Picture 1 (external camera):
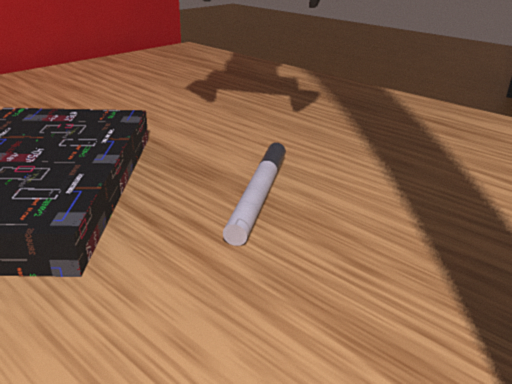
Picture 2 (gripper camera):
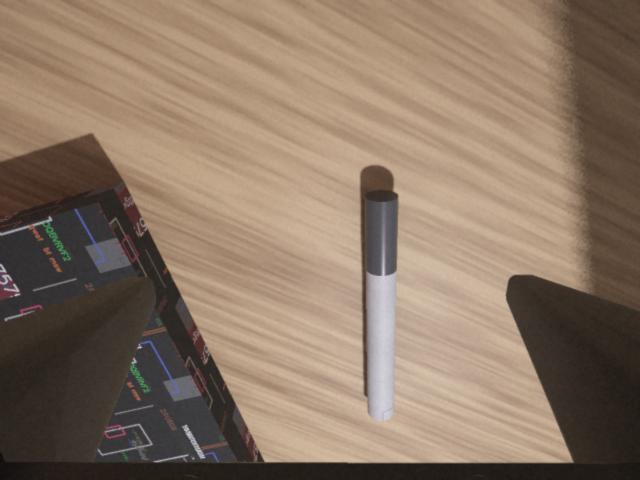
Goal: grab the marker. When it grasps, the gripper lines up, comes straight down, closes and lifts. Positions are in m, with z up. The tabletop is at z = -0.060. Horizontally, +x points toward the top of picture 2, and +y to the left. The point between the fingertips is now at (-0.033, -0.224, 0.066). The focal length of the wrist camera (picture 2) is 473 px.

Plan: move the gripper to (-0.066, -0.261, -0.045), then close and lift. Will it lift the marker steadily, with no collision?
No

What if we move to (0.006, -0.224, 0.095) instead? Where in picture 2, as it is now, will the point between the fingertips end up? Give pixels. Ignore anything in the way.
(332, 167)

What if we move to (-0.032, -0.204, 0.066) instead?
(246, 281)

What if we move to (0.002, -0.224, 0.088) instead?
(332, 177)

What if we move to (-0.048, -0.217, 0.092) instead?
(291, 418)
